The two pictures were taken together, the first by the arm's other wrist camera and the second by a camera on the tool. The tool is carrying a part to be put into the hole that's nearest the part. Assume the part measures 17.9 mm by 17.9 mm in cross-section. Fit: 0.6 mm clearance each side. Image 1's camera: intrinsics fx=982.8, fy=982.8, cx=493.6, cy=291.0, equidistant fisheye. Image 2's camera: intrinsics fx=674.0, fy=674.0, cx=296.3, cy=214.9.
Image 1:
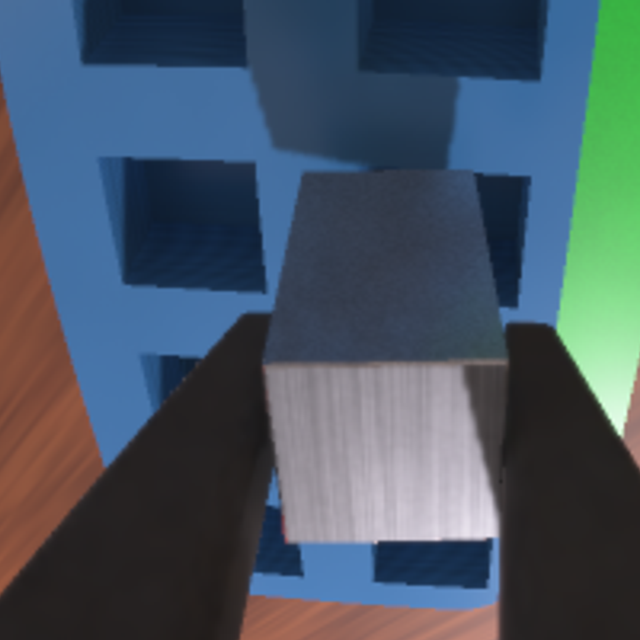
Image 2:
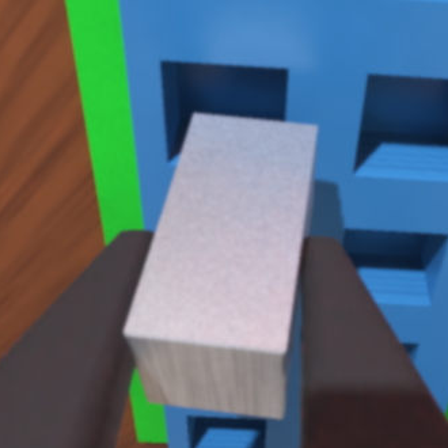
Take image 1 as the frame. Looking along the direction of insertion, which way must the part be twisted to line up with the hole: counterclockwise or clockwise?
clockwise
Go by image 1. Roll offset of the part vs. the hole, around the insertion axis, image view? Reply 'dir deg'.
ccw 2
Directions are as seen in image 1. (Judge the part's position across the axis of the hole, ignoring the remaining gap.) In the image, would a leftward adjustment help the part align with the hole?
No
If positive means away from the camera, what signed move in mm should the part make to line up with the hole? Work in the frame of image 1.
+3.0 mm
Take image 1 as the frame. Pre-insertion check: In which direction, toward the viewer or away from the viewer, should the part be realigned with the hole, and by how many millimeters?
Away from the viewer, 3.0 mm
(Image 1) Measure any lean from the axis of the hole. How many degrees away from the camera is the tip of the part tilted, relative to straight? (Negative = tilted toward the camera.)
10°
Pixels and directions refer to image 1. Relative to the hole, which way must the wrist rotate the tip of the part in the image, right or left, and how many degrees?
Right, 4 degrees
